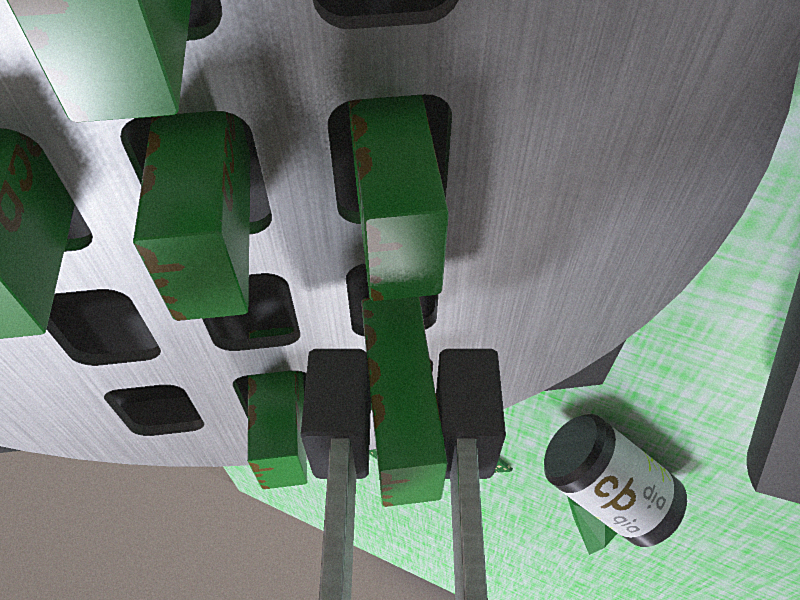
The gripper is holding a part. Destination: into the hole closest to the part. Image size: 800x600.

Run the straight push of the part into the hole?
Yes. It's lined up and straight, so push it straight in.
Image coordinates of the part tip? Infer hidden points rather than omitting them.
(390, 322)
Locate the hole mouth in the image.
(393, 300)
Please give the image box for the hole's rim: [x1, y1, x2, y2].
[344, 255, 441, 338]
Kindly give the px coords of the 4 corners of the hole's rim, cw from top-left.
(344, 265), (441, 255), (435, 330), (352, 338)
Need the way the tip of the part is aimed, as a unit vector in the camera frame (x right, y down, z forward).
[-0.12, -0.81, 0.58]
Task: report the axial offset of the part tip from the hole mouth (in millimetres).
4 mm
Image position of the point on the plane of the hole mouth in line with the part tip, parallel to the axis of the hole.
(388, 304)
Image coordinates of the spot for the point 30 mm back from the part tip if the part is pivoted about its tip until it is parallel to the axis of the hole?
(411, 476)
